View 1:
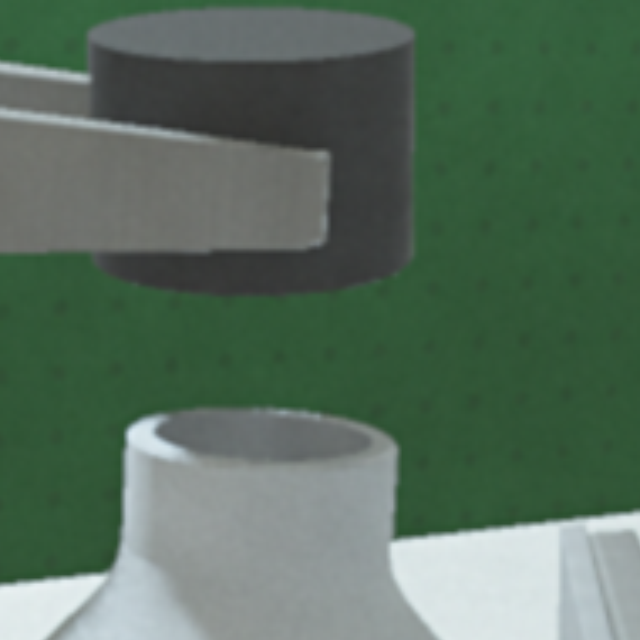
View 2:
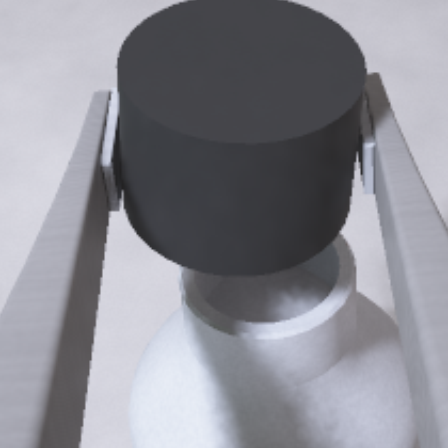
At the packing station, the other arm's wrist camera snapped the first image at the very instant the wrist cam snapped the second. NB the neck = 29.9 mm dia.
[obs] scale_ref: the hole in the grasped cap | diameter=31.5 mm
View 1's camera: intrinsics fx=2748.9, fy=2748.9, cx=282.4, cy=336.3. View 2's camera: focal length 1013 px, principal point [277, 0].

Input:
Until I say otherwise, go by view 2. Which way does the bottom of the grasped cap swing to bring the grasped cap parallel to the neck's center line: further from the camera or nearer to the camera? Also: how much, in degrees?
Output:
2.6 degrees nearer

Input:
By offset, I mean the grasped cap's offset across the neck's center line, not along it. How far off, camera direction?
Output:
3 mm too close to the camera.

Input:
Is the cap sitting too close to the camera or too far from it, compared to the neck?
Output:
Too close

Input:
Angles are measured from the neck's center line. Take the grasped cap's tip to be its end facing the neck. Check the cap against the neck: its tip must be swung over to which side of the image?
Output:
Right
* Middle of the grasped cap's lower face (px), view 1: [252, 256]
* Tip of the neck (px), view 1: [262, 435]
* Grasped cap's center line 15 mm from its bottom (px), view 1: [251, 123]
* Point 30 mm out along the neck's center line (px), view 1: [276, 167]
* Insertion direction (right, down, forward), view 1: [-0.05, 0.98, 0.18]
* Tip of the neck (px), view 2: [266, 266]
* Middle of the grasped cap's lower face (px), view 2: [237, 190]
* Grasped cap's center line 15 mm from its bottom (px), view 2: [240, 115]
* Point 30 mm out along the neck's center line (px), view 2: [256, 124]
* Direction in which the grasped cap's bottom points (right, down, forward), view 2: [-0.05, 0.84, 0.54]
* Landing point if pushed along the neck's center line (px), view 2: [245, 279]
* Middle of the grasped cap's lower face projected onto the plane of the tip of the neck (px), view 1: [243, 427]
